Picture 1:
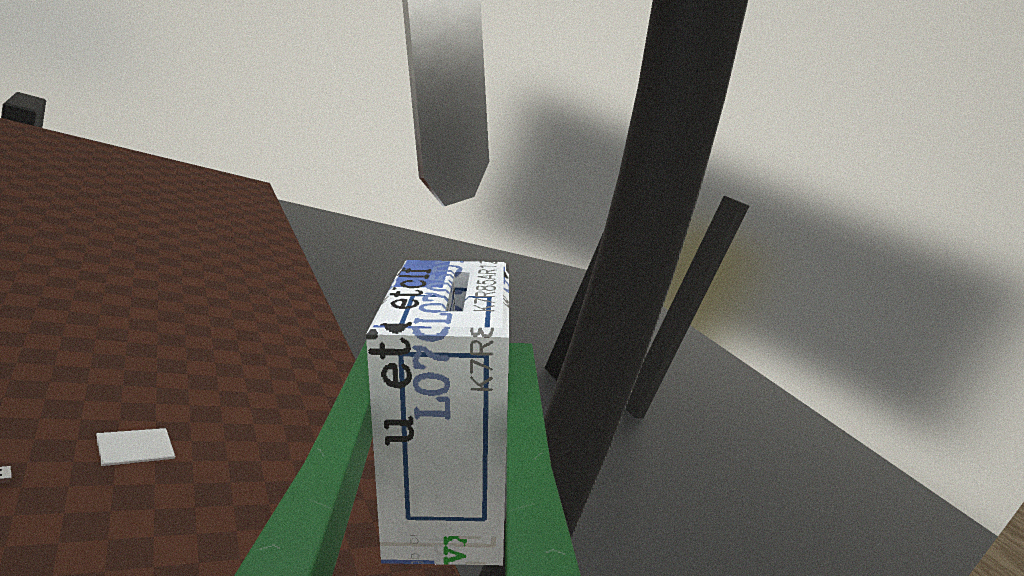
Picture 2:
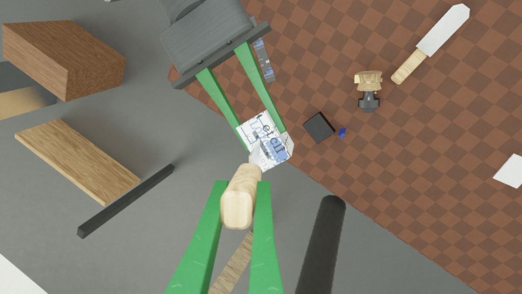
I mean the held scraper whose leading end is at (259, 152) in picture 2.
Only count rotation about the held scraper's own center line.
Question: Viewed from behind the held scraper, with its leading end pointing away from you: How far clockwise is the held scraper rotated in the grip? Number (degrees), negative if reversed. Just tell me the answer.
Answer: 1
